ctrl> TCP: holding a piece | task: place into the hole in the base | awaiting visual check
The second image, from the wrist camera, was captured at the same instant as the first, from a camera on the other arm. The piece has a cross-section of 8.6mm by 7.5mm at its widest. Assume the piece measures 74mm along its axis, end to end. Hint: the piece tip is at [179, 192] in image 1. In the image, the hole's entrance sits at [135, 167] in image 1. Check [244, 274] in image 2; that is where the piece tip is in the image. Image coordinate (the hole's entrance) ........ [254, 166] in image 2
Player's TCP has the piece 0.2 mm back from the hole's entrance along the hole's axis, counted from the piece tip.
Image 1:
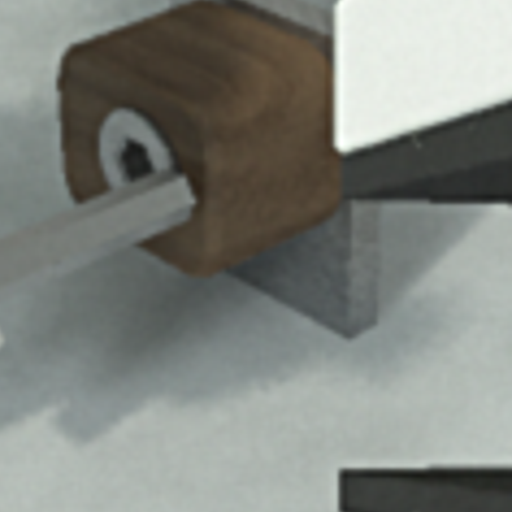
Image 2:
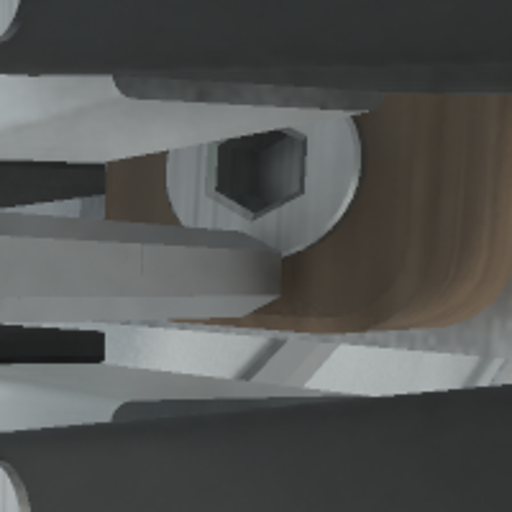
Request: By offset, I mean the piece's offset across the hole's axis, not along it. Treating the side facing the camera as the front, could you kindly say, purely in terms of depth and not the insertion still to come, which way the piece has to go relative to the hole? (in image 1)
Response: Toward the back

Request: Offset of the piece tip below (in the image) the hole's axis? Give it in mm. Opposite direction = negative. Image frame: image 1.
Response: +6.4

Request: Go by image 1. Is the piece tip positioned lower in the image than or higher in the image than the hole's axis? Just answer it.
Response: Lower

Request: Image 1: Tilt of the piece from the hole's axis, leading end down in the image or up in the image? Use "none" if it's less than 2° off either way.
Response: none

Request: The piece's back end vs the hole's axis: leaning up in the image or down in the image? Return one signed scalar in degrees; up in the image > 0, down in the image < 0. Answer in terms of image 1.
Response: 0
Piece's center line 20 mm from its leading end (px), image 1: [78, 236]
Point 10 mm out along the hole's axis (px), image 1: [86, 187]
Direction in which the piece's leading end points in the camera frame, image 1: [0.76, -0.38, 0.52]
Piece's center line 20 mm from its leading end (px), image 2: [143, 271]
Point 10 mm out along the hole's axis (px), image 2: [207, 158]
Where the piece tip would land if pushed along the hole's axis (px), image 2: [244, 274]
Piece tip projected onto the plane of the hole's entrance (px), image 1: [180, 192]

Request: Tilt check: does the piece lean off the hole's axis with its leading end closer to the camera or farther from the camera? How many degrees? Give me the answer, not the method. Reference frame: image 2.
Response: 0°

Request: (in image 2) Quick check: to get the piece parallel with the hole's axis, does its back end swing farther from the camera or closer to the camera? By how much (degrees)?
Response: 0°
